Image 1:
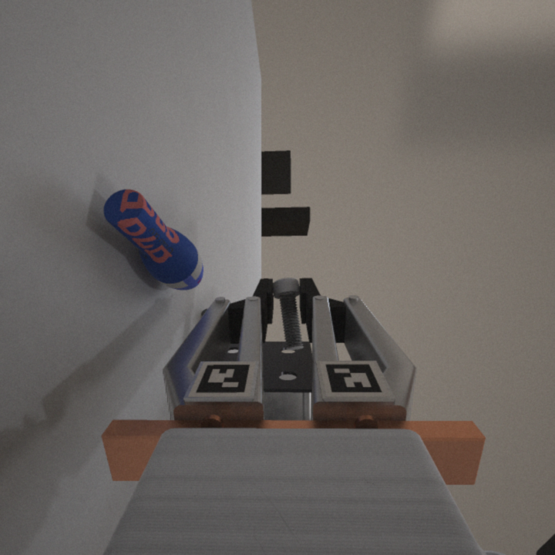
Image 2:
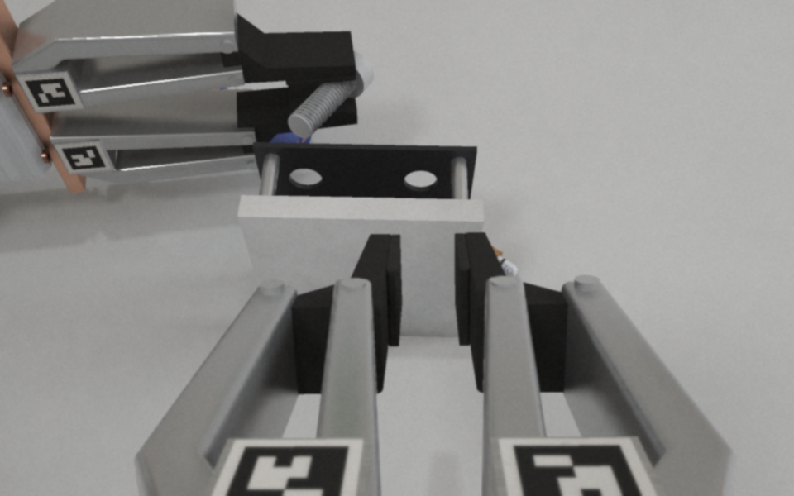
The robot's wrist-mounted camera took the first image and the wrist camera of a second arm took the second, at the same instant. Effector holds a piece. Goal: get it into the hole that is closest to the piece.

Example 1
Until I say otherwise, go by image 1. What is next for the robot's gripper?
Tilt the piece's tail end 7.5° right and 27.4° towards the camera, pivoting on its leading end. Move the piece 4 mm left and 3 mm away from the camera. Then guide it straight in.
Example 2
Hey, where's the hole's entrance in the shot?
[287, 375]
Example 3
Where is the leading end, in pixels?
[294, 348]
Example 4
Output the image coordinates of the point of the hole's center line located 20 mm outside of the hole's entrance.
[287, 342]
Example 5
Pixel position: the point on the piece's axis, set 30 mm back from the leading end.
[287, 296]
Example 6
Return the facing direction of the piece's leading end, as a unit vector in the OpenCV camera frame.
[0.12, 0.94, -0.31]
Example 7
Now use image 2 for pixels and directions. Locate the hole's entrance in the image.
[306, 174]
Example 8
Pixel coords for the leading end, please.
[299, 127]
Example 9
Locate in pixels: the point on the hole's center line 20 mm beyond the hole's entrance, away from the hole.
[311, 129]
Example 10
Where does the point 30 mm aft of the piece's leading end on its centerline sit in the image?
[344, 80]
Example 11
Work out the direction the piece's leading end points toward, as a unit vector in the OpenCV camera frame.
[-0.47, 0.66, -0.58]
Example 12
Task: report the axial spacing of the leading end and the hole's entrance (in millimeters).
17 mm
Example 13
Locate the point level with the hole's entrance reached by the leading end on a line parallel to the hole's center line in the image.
[294, 166]
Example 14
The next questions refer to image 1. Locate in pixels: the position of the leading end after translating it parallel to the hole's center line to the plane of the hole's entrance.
[295, 378]
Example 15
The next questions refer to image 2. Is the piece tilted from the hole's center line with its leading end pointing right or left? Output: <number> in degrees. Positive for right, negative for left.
-28.2
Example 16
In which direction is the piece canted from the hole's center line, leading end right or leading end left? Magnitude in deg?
left, 28.2°
